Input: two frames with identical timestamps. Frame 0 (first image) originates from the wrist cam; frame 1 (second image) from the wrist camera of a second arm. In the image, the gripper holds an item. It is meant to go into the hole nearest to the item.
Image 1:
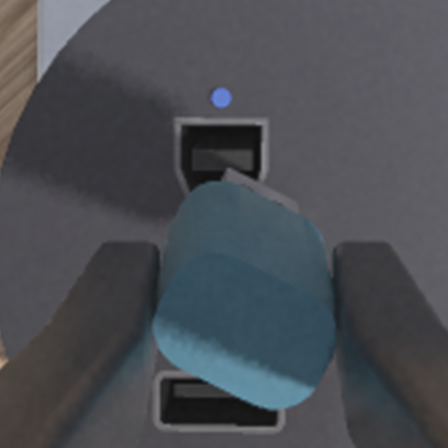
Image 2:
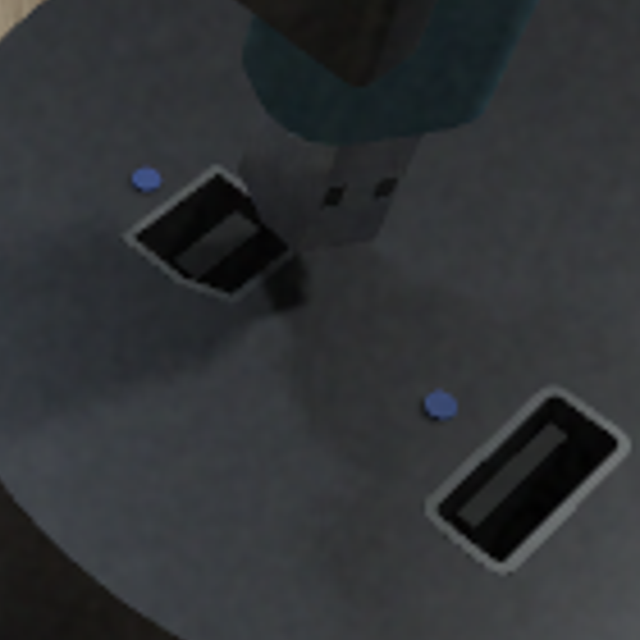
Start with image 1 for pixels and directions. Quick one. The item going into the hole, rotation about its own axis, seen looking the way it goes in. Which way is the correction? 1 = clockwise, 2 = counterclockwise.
2

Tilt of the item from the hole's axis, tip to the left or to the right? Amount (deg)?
Left, 4°

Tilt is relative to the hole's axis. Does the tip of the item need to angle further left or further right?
Further right

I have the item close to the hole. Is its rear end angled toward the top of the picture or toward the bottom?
Bottom

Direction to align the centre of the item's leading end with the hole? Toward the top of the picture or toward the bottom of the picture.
Up

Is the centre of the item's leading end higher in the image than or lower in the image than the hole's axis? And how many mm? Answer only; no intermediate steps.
Lower, 4.8 mm
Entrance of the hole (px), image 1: (221, 161)
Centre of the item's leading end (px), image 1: (246, 215)
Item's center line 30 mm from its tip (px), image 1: (245, 304)
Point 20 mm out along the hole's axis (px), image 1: (201, 192)
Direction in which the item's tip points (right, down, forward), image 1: [-0.04, -0.10, 0.99]
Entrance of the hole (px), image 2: (218, 237)
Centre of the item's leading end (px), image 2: (312, 206)
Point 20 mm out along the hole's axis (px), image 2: (255, 26)
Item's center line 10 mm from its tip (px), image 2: (354, 102)
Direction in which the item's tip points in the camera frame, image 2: [-0.10, 0.62, 0.77]
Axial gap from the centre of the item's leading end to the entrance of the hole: 5.1 mm
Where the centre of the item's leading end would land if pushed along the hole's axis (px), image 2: (301, 253)
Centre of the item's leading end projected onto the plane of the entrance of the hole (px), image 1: (249, 207)

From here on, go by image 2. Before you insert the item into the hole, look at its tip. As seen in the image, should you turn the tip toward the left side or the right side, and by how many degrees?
The right side, 6 degrees
